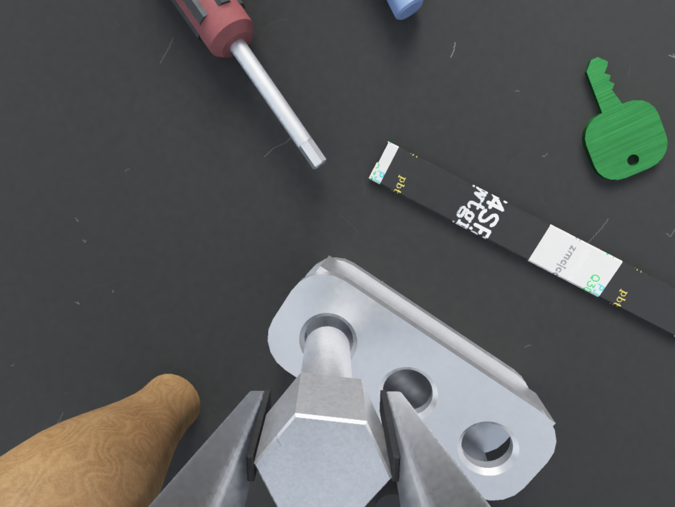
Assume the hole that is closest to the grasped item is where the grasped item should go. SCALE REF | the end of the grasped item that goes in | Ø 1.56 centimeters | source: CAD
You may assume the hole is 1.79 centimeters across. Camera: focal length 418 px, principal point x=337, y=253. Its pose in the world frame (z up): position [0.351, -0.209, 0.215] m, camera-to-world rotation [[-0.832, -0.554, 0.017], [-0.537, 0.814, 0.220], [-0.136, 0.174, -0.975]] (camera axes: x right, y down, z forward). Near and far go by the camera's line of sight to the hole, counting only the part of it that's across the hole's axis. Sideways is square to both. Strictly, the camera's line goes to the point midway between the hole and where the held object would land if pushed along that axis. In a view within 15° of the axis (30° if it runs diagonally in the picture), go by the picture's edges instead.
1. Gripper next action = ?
Tilt the grasped item's back end 9.1° to the left, pivoting on its tip. Then push it straight in.
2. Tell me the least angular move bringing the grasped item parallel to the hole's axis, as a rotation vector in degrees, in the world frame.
[-2, 9, 0]
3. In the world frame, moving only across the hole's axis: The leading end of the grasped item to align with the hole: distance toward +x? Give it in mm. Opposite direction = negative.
0
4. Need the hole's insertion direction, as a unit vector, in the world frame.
[0.00, 0.00, -1.00]
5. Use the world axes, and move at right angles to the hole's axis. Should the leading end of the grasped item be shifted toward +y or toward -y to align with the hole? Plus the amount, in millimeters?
0 mm
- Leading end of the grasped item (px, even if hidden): x=327, y=344
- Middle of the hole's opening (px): x=327, y=341
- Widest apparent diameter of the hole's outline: 50 px
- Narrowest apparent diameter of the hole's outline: 46 px
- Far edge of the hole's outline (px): x=319, y=362
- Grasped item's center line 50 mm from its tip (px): x=324, y=439
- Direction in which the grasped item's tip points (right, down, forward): [-0.01, -0.24, 0.97]
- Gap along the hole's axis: 3 mm
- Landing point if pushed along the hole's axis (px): x=328, y=341
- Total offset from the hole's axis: 0 mm
